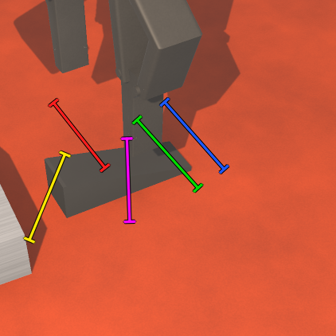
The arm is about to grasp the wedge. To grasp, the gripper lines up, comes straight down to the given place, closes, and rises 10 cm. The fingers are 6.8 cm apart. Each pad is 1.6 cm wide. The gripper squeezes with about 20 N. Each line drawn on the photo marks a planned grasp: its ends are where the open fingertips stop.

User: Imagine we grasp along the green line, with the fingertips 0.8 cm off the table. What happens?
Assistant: A finger catches its edge, and pushes it aside.
